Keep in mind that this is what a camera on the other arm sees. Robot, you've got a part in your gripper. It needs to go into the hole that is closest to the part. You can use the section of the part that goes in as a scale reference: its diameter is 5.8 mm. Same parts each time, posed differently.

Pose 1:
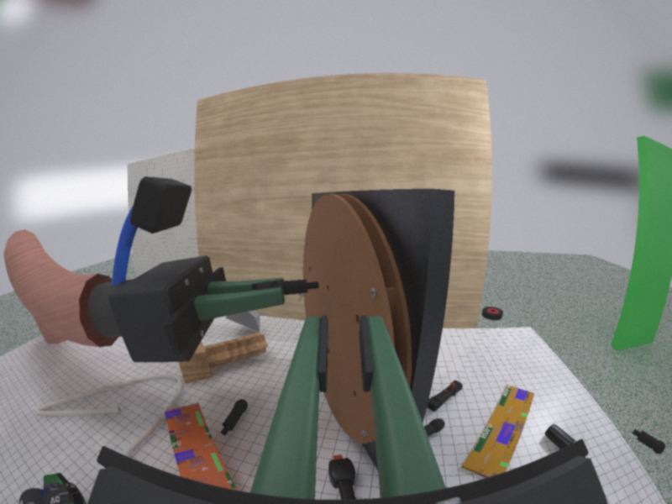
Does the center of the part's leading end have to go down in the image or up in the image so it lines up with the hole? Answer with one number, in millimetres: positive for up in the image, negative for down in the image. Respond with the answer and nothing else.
-4
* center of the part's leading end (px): (318, 284)

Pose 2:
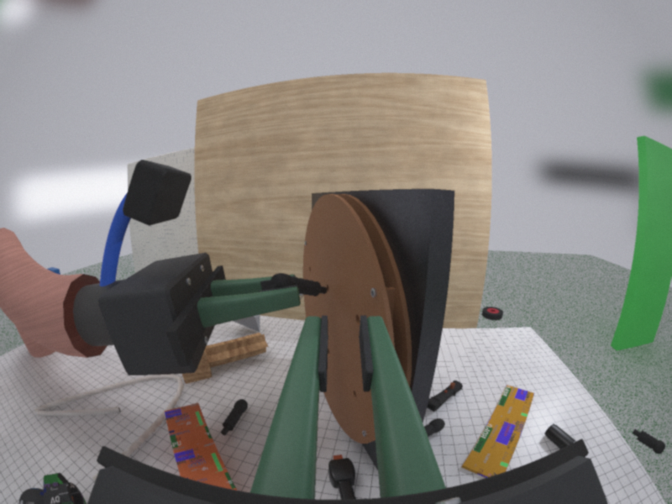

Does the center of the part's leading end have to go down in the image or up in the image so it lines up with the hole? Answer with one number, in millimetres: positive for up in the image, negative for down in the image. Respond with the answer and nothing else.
1
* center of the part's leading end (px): (324, 290)

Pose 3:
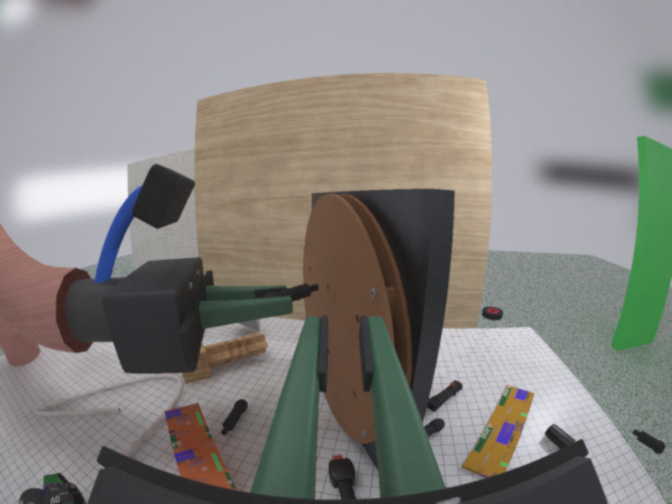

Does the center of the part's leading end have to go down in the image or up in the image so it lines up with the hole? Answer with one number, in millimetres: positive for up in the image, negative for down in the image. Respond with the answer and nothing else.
-2
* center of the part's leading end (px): (316, 286)

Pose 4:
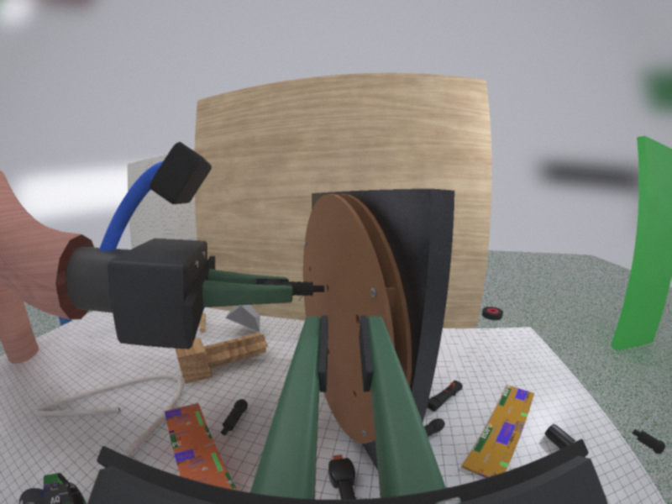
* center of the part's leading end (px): (323, 288)

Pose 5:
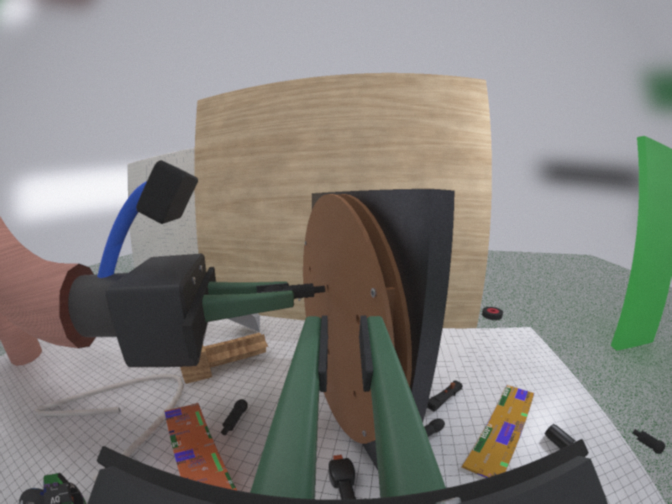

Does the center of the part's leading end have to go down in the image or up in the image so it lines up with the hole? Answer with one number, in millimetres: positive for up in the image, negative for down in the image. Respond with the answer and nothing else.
0
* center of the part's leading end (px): (324, 288)
